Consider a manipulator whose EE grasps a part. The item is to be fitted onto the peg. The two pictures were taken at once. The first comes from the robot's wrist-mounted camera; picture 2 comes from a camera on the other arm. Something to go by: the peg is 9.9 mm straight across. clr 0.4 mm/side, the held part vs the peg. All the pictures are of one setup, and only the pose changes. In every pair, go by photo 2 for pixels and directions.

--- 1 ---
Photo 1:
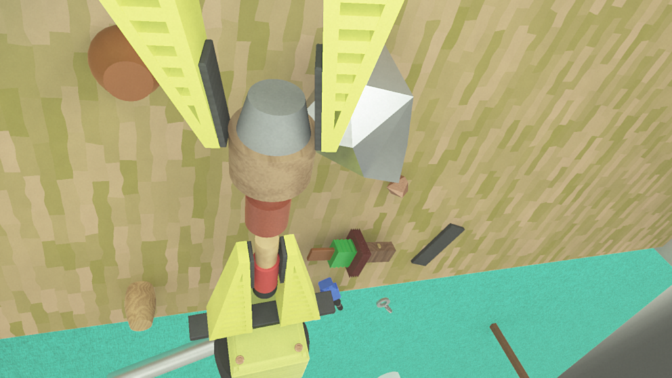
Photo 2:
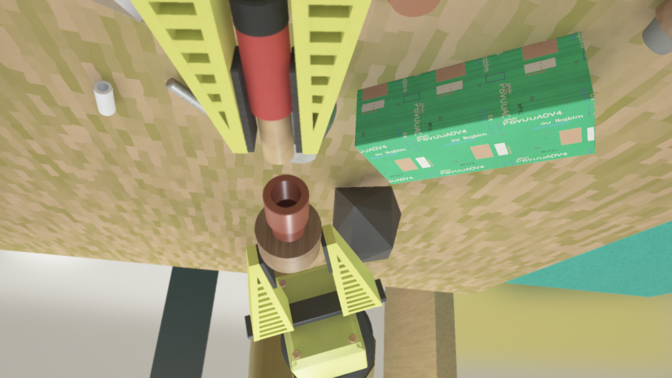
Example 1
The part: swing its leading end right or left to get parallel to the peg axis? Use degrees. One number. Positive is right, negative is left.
-1
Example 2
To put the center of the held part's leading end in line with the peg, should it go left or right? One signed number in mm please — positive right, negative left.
-1
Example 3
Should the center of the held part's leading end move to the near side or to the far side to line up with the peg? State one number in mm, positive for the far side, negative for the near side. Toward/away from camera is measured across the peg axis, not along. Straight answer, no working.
3
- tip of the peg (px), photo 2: [278, 152]
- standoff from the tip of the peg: 20 mm

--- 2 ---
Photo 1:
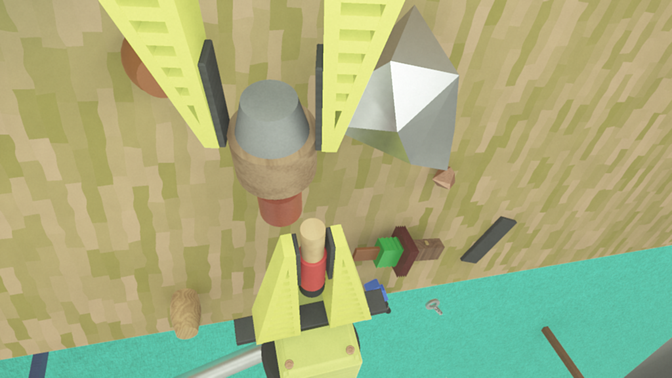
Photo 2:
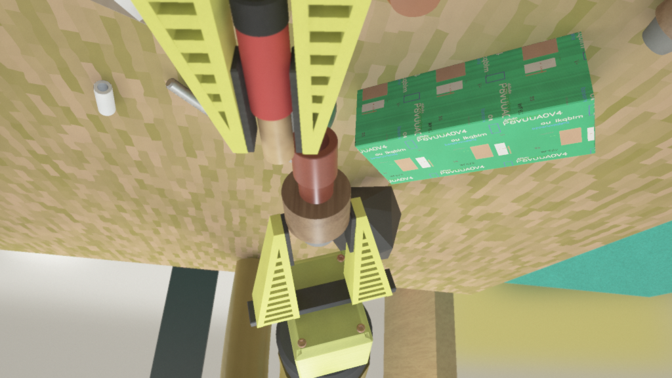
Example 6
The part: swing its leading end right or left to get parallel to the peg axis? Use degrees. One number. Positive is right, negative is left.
1
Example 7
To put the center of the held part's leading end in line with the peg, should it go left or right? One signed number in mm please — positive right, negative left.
-12
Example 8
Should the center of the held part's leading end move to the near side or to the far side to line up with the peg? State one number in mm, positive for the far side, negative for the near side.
-8
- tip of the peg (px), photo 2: [278, 152]
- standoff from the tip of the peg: 4 mm

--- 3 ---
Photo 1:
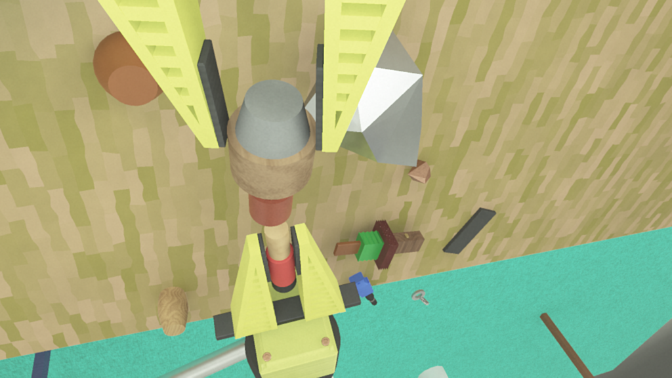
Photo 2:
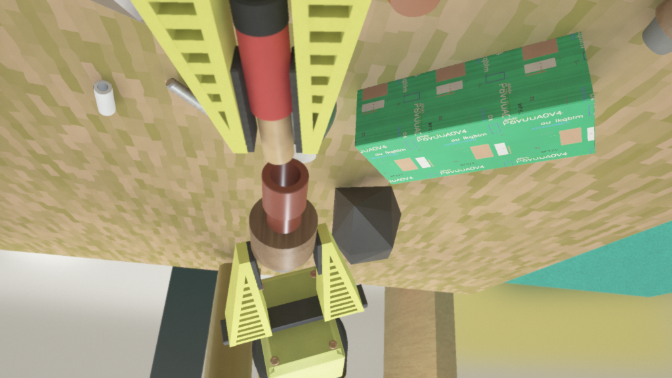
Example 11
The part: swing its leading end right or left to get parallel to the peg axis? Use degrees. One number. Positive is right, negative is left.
-6
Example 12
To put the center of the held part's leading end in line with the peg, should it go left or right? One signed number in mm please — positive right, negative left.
-1
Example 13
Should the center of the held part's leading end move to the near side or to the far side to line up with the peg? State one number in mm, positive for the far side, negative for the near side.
-1
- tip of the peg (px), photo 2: [278, 152]
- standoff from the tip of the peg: 14 mm

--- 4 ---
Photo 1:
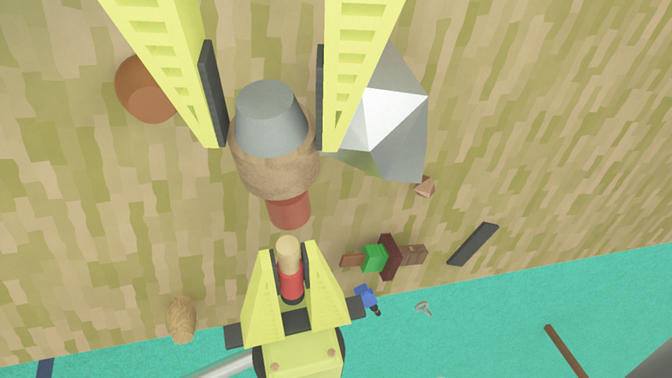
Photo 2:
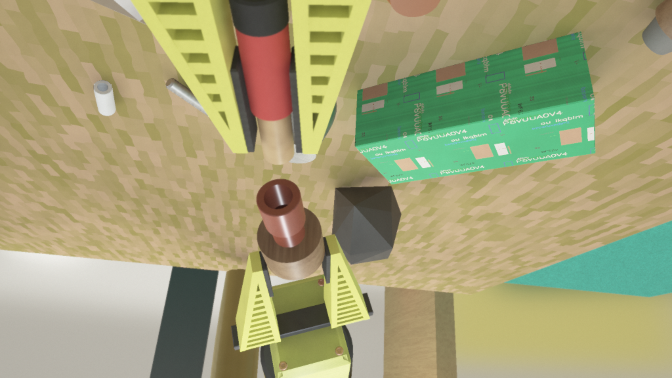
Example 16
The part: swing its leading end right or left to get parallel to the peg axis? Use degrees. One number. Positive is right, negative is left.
4
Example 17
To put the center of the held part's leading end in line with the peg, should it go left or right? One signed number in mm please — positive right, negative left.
2
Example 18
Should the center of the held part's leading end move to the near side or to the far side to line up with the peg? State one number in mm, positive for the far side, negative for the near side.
-1
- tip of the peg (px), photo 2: [278, 152]
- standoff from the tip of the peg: 26 mm
